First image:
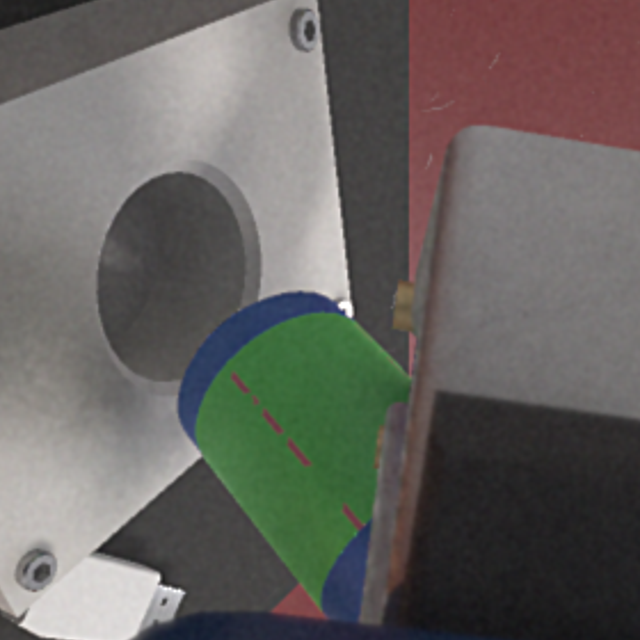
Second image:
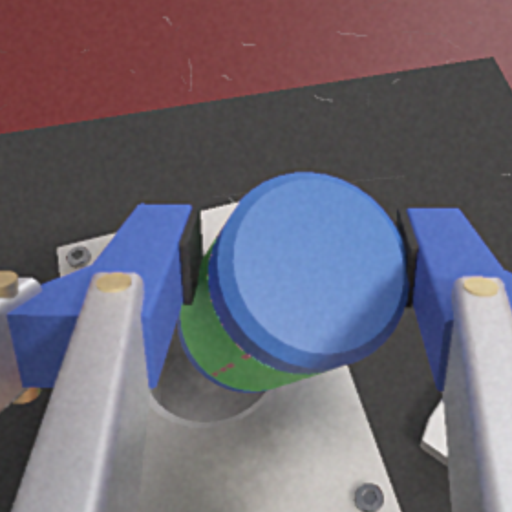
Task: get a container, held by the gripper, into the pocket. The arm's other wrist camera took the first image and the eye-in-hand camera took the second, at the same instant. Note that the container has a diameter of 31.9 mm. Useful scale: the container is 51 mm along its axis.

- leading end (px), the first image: (262, 368)
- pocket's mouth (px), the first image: (188, 284)
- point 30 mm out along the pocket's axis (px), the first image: (344, 327)
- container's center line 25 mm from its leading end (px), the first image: (351, 471)
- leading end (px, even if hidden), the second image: (247, 321)
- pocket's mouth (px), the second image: (210, 352)
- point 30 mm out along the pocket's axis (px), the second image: (188, 289)
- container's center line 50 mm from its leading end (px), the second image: (320, 264)
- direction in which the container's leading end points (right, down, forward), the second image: [-0.31, 0.28, 0.91]
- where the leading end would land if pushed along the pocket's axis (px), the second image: (253, 349)
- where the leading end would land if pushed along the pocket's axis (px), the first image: (192, 346)

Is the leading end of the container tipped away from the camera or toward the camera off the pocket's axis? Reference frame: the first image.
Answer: away

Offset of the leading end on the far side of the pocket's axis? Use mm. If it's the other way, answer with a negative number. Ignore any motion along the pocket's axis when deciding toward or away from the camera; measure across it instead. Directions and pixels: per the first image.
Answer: 4.6

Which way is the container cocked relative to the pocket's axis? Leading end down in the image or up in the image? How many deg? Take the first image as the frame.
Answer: up, 24.8°

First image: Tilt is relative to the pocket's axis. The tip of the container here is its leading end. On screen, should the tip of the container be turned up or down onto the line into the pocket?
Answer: down
